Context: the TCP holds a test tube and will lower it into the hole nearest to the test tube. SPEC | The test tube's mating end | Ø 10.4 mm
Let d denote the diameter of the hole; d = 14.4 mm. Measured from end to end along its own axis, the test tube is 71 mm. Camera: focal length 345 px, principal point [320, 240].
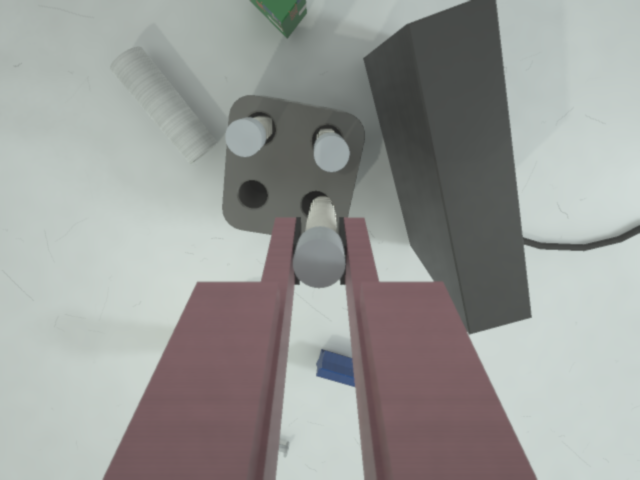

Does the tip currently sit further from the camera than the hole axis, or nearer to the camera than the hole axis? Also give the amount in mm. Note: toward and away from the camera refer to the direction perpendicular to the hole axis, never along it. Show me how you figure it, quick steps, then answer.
Tip at [322, 207], hole at [315, 205]
Gap along the axis ≈ 19.2 mm
Pushed straight in, it lands at [321, 196]
Its miss has a component of 8.7 px nearer to the camera
Scale that way ≈ 1.97 px/mm
Offset = 8.7 / 1.97 = 4.4 mm
So: 4.4 mm nearer
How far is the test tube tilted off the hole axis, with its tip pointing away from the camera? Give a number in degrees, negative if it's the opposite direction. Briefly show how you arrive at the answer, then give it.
If it were straight, the test tube would be seen about 17° from end-on
It's seen about 11° from end-on
Its tail end leans 17 - 11 = 6° nearer to the camera, so its tip points further from the camera
So: +6
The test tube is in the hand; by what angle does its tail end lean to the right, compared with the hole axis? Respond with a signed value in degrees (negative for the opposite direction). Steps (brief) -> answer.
Tip at [322, 207]
50 mm back along its center line: [320, 239]
If it were straight, that would be at [327, 256]
The difference has a component of 5.5 px to the left
At about 3.32 px/mm, that's 5.5 / 3.32 = 1.7 mm
Its tail end leans asin(1.7 / 50) = 2° that way, so its tip points to the right
So: -2
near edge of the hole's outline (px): [314, 191]
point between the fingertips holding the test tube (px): [320, 236]
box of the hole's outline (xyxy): [301, 191, 330, 219]
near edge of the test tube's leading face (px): [322, 197]
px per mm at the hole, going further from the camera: 2.0
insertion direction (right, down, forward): [-0.02, -0.38, 0.92]
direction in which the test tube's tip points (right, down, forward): [0.02, -0.28, 0.96]
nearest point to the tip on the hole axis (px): [316, 217]
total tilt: 7°
